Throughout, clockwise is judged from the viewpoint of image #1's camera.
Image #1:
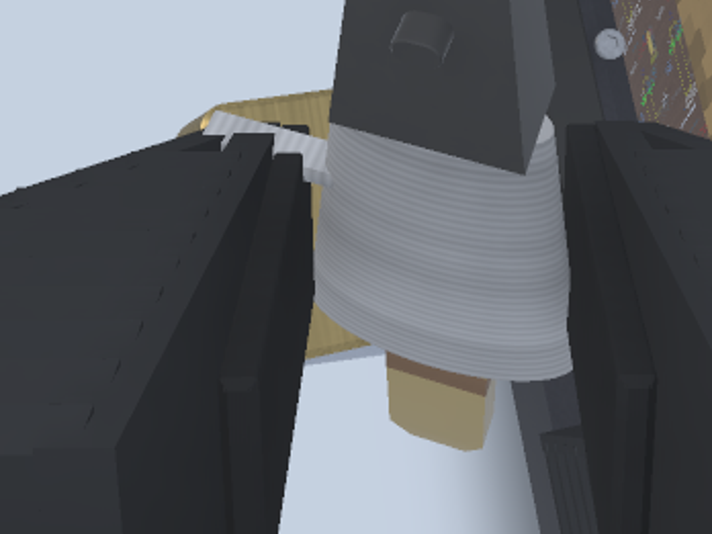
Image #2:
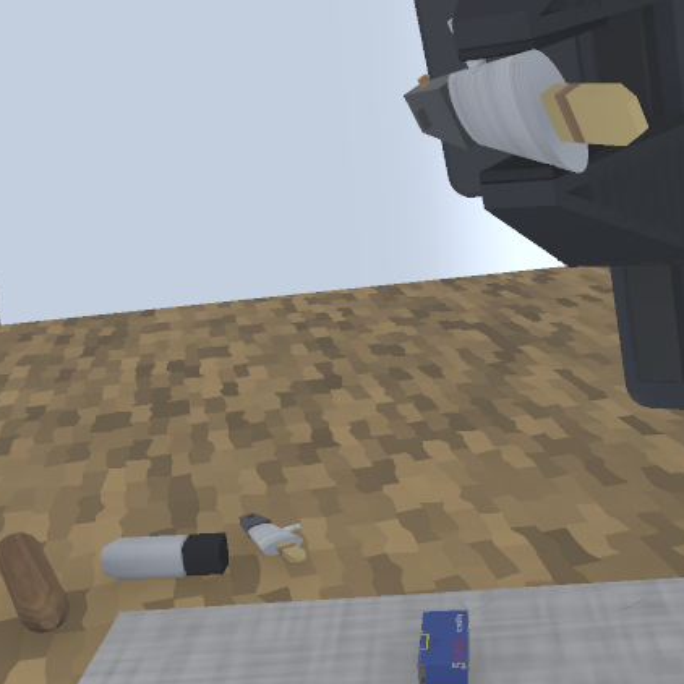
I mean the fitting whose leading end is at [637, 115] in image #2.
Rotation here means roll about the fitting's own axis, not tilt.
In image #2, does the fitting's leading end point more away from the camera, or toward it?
toward
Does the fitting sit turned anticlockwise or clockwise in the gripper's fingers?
clockwise
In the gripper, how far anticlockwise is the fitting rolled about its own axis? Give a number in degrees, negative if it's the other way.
-18
